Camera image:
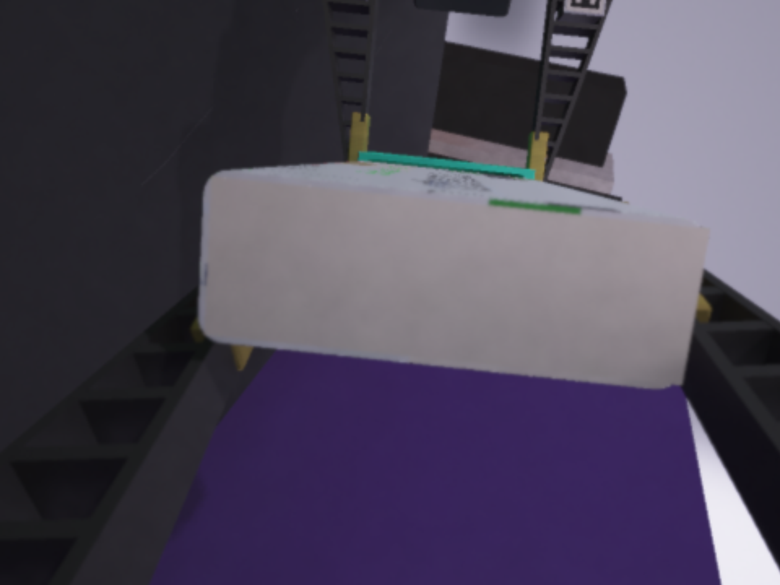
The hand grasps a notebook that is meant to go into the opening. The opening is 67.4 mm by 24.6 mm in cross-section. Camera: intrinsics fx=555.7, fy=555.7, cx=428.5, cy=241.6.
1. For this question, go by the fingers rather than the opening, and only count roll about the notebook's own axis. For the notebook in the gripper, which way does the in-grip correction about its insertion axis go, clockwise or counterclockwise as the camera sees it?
counterclockwise

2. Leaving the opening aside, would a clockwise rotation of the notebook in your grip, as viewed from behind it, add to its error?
Yes
